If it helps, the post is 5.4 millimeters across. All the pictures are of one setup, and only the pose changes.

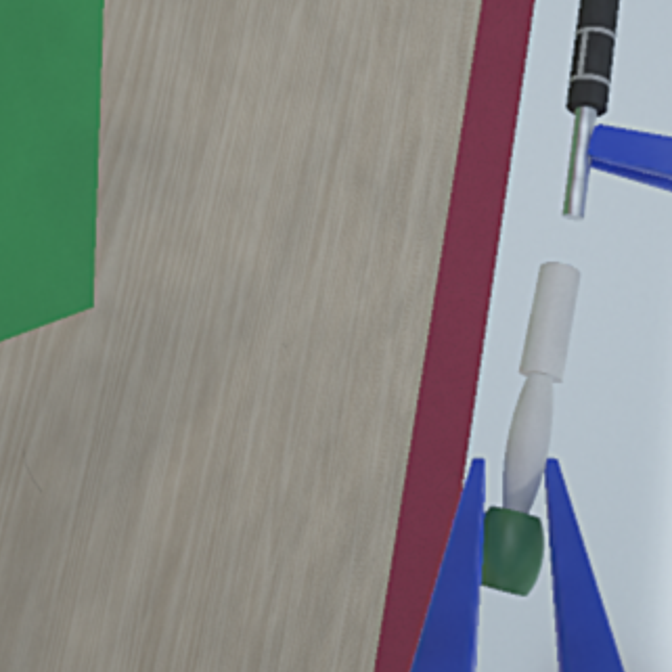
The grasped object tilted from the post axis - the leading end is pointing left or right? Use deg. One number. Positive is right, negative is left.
3
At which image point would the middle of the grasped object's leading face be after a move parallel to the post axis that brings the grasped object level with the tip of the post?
[567, 215]

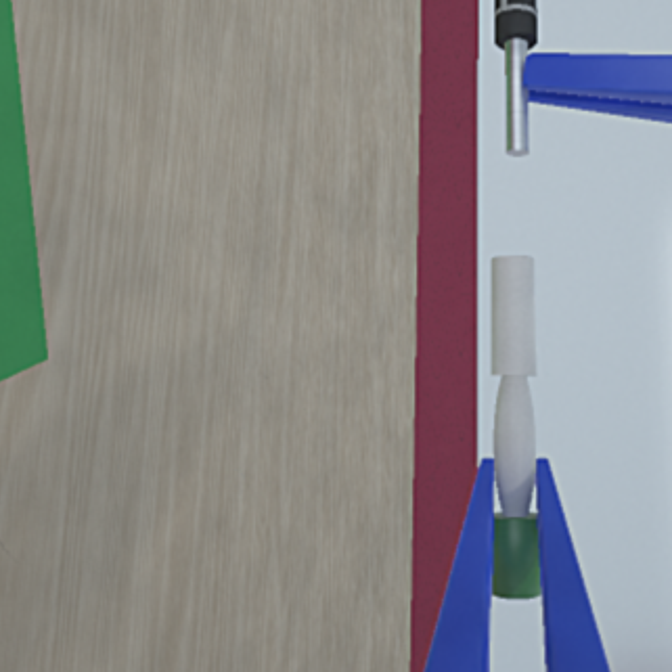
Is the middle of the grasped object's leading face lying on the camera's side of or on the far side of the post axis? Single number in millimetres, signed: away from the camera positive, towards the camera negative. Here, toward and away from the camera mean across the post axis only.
3
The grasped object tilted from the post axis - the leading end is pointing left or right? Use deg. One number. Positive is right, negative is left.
0
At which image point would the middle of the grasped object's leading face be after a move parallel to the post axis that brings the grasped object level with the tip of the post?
[511, 157]

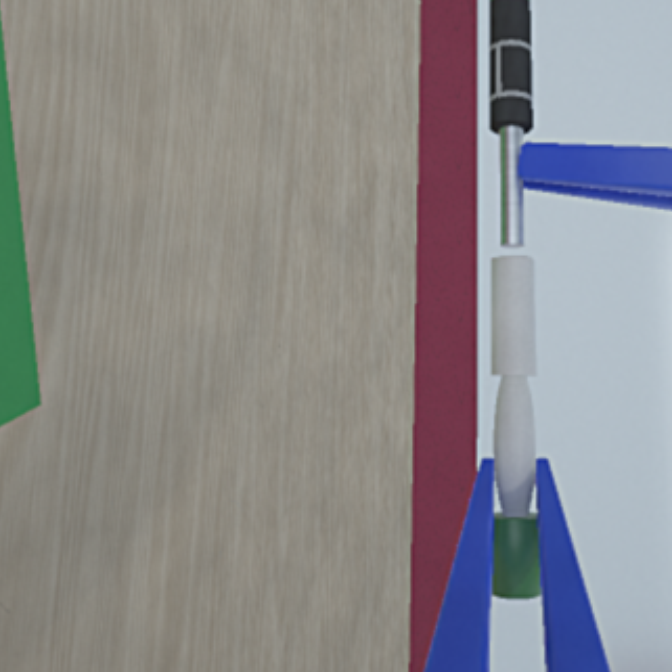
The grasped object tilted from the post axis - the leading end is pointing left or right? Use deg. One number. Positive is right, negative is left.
0
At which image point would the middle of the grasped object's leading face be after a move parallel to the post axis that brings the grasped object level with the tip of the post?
[512, 245]

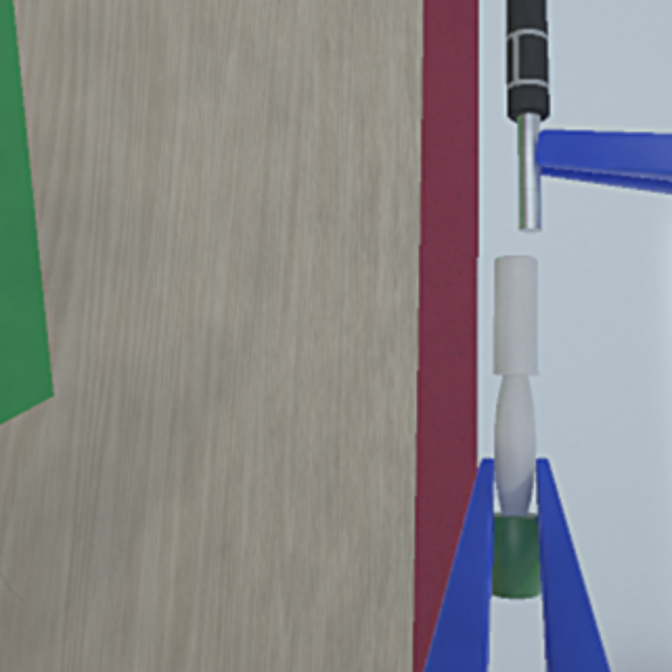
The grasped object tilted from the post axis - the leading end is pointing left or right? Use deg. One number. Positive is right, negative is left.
1
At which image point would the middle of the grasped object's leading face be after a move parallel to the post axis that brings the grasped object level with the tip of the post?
[515, 230]

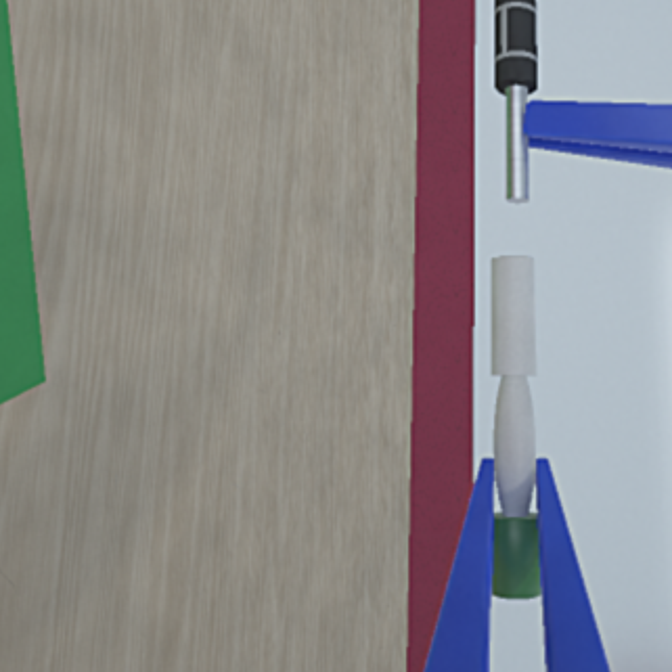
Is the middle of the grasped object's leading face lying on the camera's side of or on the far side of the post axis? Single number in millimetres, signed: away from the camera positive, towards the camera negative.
-1
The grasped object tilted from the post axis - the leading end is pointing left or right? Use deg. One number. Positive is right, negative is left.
0
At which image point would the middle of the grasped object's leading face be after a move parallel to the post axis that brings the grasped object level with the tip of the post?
[511, 199]

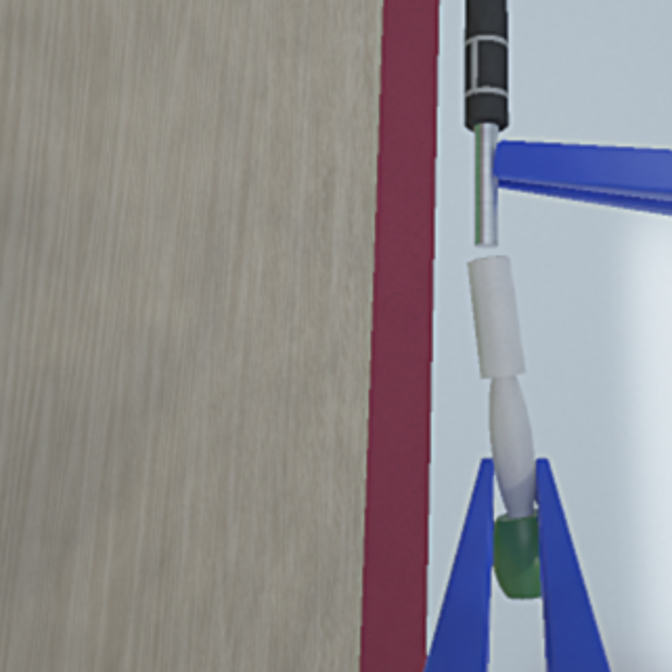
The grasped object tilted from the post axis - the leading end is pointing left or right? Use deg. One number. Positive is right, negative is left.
-7
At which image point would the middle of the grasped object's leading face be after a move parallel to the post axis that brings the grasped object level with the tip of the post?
[488, 248]

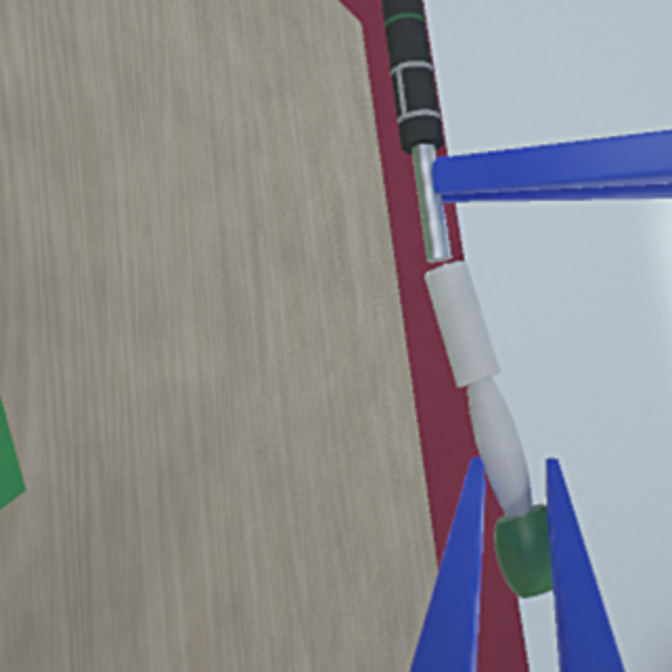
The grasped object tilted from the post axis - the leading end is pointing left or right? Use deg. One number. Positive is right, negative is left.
-9
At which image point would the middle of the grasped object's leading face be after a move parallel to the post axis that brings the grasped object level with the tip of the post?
[443, 254]

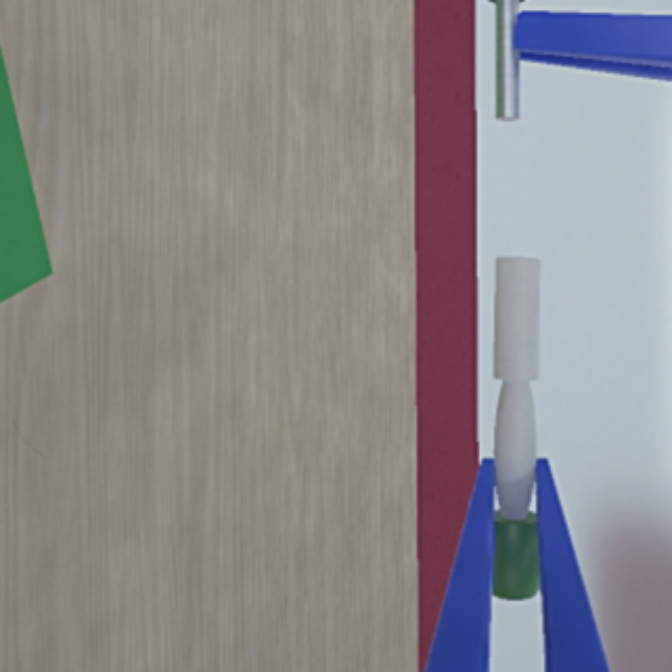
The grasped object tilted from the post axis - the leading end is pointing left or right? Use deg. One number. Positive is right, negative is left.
2
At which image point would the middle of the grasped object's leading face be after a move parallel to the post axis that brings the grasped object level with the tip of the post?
[516, 118]
